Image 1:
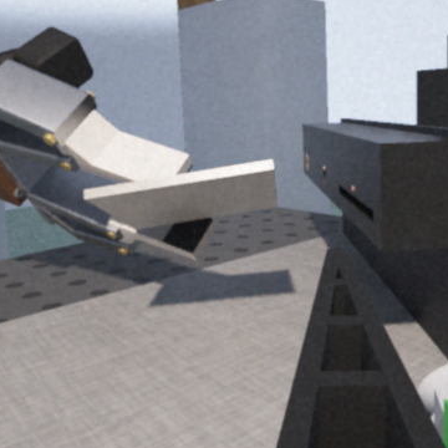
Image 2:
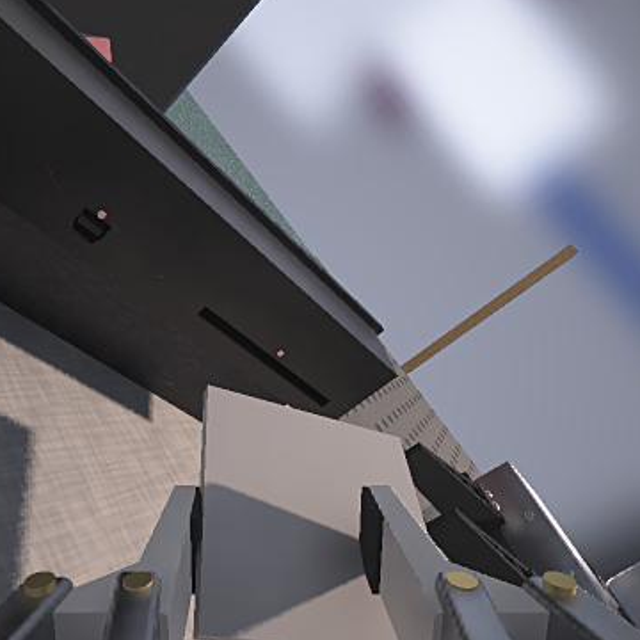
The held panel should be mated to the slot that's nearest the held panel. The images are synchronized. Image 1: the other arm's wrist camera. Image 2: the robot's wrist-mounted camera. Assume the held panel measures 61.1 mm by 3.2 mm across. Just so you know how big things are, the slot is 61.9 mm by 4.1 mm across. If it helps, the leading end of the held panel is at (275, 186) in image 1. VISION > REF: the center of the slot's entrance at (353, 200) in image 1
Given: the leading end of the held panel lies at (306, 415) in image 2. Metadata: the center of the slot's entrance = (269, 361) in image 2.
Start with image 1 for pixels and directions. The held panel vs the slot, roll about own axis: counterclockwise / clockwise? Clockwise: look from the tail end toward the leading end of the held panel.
Counterclockwise
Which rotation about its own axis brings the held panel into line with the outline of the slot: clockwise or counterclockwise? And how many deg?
Clockwise, 23 degrees
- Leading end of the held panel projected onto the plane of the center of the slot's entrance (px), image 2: (286, 349)
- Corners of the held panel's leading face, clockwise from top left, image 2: (208, 384), (399, 437), (393, 443), (203, 392)
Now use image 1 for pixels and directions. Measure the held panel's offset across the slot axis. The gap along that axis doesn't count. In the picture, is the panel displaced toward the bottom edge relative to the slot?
No
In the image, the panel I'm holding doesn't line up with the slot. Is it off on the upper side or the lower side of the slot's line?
upper
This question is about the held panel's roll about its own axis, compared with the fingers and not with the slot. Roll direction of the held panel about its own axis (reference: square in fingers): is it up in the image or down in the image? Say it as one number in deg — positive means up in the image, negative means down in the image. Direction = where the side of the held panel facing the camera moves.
-23
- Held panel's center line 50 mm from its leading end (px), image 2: (330, 588)
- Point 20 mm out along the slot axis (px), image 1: (303, 203)
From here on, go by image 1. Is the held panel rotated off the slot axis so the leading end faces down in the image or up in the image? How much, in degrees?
Up, 6 degrees
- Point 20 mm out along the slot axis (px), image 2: (280, 403)
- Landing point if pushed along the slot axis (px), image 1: (353, 182)
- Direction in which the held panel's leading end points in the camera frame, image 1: [0.99, -0.16, 0.02]
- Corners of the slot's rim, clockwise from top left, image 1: (338, 184), (373, 211), (373, 223), (338, 193)
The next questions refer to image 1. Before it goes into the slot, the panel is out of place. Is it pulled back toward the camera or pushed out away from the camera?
Pulled back
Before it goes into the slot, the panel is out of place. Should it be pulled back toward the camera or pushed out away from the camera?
Pushed out
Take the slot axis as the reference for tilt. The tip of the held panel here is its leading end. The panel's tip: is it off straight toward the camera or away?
Toward, by 3°.
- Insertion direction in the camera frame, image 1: [1.00, -0.04, 0.06]
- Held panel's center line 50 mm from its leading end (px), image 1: (148, 207)
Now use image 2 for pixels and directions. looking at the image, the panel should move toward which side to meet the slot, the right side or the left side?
the left side
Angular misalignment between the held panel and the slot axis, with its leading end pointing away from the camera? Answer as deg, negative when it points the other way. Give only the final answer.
-2
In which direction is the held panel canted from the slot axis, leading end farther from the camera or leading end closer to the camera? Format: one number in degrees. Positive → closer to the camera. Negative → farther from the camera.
2
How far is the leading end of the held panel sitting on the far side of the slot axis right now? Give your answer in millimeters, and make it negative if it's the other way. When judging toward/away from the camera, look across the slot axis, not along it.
-3.1
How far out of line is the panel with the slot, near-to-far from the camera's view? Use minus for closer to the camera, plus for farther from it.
-3.1 mm
